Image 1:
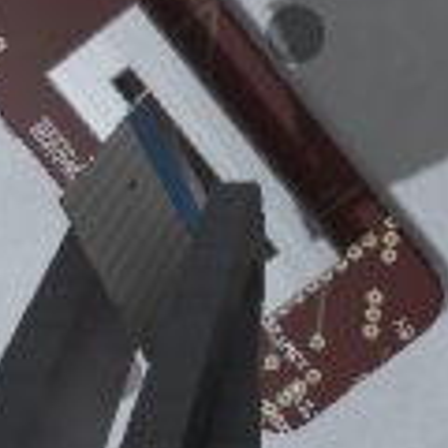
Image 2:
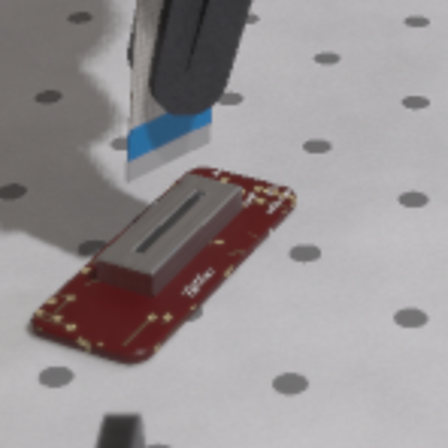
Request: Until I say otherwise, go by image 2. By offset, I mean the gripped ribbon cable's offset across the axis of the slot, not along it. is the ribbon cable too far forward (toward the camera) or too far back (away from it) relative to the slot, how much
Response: too far back, 2 mm
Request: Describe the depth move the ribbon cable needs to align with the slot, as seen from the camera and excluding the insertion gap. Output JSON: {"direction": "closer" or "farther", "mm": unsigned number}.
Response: {"direction": "closer", "mm": 2}
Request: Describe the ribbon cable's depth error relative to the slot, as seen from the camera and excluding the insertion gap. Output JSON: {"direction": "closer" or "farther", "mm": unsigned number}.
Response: {"direction": "farther", "mm": 2}
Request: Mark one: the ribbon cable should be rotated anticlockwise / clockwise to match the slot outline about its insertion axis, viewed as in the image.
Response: anticlockwise
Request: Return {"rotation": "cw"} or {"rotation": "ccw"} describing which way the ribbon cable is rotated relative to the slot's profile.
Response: {"rotation": "cw"}
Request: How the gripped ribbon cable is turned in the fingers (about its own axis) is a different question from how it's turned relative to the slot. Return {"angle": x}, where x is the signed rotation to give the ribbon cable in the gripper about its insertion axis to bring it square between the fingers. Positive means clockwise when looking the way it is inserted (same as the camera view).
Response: {"angle": 26}
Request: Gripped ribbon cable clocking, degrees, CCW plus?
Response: +26°
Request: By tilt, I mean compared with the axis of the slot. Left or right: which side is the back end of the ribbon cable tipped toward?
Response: Right
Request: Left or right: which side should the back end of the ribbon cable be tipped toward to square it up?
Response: Left
